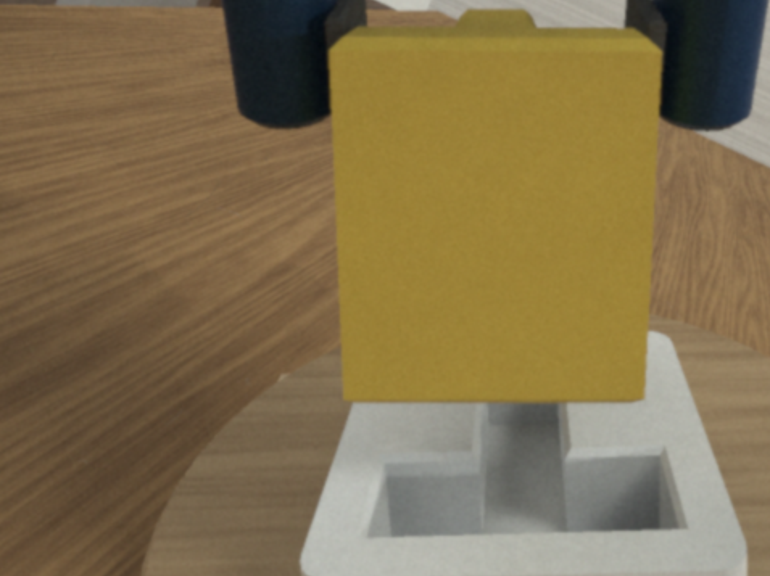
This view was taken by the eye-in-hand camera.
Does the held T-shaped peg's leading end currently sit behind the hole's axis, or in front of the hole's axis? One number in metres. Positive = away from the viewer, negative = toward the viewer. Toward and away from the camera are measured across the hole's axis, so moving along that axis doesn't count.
0.0051

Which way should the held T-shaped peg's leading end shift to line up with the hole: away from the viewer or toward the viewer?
toward
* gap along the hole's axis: 0.0109 m
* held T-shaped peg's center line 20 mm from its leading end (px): (495, 190)

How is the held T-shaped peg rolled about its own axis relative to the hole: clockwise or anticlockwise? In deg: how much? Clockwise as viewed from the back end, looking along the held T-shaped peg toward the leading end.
1.5° anticlockwise

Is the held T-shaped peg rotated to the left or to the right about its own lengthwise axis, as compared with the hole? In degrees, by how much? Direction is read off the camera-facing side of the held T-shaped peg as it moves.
1.5° right
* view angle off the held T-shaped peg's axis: 61.1°
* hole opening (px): (521, 428)
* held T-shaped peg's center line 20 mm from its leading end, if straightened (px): (487, 191)
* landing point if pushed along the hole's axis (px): (498, 405)
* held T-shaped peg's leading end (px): (494, 333)

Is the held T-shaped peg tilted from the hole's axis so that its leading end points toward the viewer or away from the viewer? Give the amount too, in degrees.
0.6° toward

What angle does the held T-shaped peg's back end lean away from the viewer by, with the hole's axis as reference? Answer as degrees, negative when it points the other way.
0.6

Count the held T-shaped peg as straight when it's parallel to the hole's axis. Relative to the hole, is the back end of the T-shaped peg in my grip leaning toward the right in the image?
Yes
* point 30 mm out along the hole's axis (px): (511, 210)

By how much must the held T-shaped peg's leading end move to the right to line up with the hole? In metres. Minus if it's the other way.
0.0028

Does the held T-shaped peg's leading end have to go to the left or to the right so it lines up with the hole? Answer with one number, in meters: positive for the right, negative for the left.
0.0028
